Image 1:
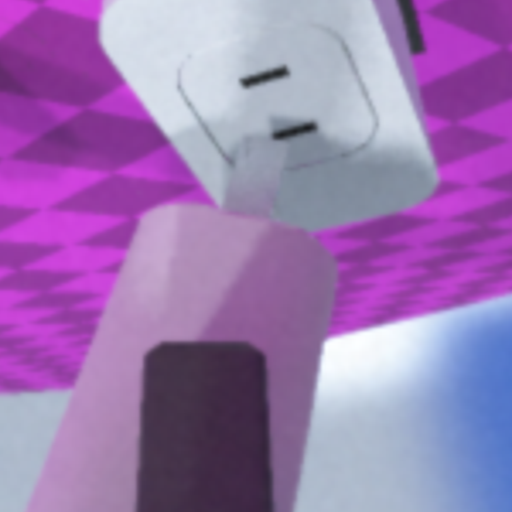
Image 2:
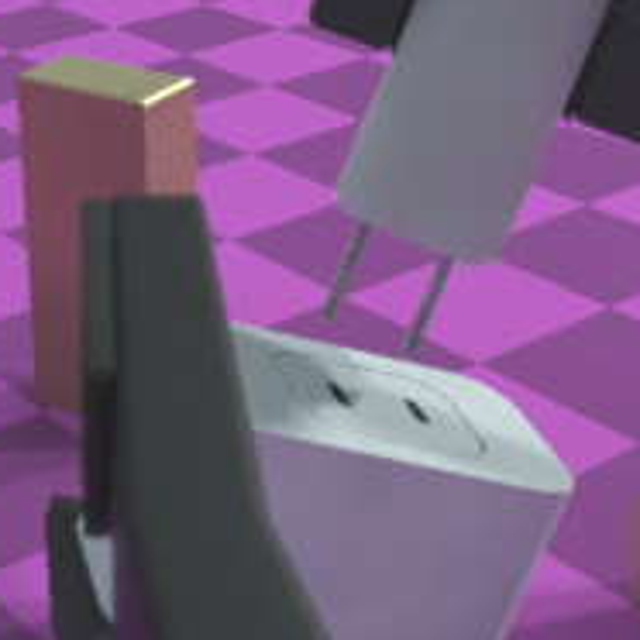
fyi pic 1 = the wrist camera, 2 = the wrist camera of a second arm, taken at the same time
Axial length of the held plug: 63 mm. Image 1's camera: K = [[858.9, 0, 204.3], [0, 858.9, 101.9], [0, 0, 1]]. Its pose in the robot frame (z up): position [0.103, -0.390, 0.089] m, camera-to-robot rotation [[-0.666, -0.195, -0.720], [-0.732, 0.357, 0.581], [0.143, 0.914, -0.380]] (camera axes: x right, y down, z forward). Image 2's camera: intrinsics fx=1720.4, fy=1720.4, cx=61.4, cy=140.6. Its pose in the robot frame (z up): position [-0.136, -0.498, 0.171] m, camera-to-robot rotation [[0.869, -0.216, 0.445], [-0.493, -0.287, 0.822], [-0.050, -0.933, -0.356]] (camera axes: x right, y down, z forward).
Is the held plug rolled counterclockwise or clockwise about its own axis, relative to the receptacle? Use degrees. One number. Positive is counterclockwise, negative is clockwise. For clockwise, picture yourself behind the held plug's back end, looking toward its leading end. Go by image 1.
-23.5
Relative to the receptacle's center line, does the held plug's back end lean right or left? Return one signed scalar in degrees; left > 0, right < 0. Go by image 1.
14.7
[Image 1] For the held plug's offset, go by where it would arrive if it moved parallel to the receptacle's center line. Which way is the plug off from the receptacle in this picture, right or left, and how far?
Left, 3 mm
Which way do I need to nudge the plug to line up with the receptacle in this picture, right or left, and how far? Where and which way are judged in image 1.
Right, 3 mm
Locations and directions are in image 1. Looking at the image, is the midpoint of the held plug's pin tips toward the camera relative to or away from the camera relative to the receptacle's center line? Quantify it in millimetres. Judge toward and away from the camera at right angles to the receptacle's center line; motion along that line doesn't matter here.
Away, 5 mm
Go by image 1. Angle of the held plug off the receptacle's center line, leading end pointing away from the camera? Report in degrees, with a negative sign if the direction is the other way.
3.8
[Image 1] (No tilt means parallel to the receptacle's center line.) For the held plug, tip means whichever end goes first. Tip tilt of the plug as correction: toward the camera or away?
As correction, the tip should be tilted 3.8° toward the camera.
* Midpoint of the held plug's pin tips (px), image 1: (264, 169)
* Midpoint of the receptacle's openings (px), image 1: (280, 105)
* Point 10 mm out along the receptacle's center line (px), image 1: (284, 160)
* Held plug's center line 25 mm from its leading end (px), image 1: (221, 321)
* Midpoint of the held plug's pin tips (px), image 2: (364, 338)
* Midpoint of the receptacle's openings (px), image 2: (377, 402)
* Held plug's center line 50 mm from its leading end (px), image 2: (501, 21)
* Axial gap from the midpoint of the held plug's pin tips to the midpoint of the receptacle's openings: 8 mm
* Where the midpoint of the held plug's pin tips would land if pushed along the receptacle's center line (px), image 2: (345, 384)
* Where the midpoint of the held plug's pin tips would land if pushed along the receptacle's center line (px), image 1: (262, 128)
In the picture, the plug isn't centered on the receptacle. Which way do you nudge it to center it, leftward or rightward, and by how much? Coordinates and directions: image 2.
Rightward, 5 mm
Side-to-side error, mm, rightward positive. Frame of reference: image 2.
-5 mm
